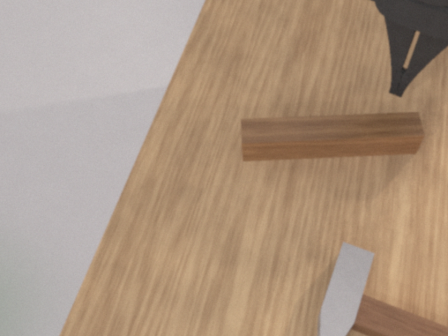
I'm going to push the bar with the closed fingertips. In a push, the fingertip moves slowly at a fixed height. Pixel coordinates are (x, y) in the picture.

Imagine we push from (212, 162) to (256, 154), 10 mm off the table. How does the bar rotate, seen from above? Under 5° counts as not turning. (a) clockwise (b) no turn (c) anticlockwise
b

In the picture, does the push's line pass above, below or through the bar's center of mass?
Through it

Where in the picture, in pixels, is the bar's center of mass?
(330, 136)
